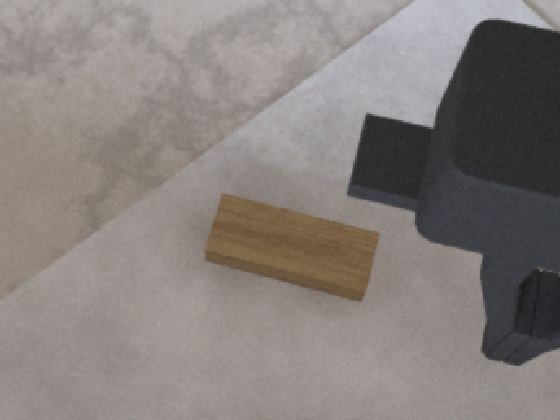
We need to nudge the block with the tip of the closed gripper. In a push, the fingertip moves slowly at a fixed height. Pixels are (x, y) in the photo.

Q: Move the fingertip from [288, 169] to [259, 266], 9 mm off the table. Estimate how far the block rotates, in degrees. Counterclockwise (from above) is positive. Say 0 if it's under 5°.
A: 47
